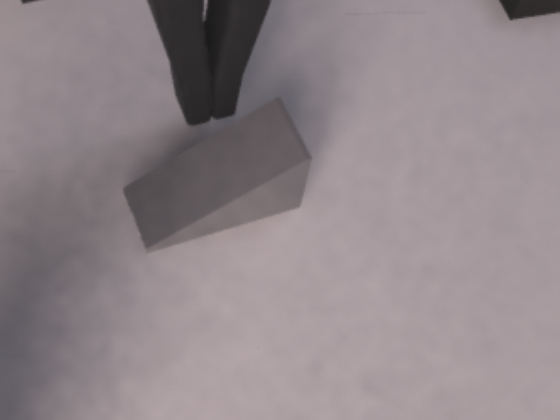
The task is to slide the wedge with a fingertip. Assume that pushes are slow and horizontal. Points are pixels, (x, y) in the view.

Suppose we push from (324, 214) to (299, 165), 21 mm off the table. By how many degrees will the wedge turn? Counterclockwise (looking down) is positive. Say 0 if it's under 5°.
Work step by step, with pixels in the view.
In the view, it goes mostly up.
The center of mass is at (233, 177). Projected to the push's height, it's at (234, 160).
The push's line passes right of the center of mass.
Pushing up, right of the center of mass, turns it counterclockwise.
Answer: 19
